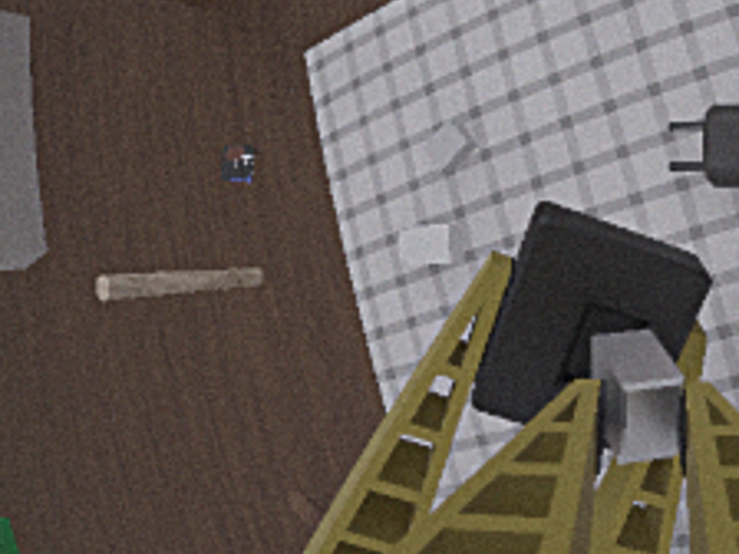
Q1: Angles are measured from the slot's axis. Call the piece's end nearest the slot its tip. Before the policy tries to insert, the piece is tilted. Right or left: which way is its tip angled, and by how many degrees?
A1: Left, 9.3 degrees
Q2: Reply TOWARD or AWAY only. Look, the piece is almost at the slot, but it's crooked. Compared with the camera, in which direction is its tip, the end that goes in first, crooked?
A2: TOWARD
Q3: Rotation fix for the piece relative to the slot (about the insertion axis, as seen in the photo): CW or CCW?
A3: CW
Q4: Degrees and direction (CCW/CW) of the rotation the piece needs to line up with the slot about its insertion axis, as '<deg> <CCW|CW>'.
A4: 21.3 CW
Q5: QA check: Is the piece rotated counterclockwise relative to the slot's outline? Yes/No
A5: Yes
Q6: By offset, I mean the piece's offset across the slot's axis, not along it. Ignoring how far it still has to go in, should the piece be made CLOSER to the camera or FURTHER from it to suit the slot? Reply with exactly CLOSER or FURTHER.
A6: FURTHER
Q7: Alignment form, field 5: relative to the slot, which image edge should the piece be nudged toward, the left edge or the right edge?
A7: Left edge
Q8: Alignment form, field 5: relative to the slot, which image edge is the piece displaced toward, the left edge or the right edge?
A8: Right edge
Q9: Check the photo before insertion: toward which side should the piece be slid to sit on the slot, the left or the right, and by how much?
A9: The left, 2.7 mm
